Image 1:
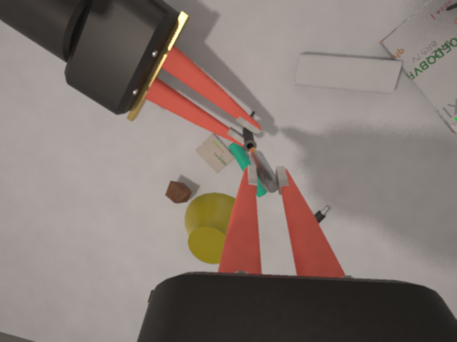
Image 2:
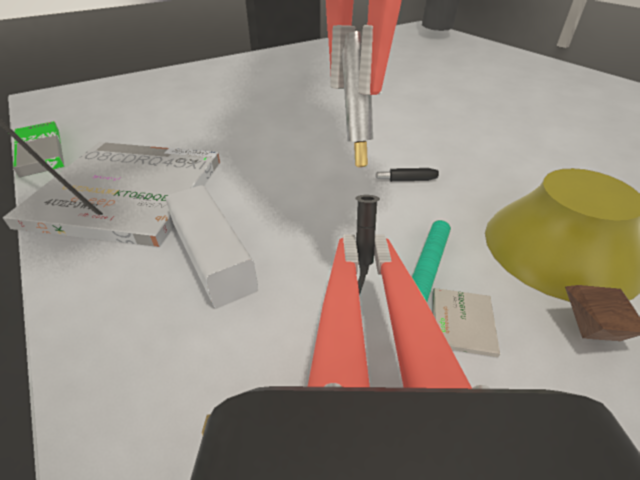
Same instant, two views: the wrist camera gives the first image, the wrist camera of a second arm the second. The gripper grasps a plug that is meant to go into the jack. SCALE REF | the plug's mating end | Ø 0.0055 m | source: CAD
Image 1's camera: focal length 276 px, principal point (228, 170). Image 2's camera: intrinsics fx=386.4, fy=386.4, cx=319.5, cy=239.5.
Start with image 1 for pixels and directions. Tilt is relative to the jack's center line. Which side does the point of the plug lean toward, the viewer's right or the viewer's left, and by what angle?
The viewer's left, 8.4°

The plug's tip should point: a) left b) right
b

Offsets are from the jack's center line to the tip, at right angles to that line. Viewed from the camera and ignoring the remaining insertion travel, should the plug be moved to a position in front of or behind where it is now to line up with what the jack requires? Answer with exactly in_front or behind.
behind

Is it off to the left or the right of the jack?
right

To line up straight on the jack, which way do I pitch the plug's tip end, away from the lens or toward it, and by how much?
Away from the lens, 2.3°

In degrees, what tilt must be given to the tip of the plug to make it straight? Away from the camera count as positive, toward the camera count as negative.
+2.3°
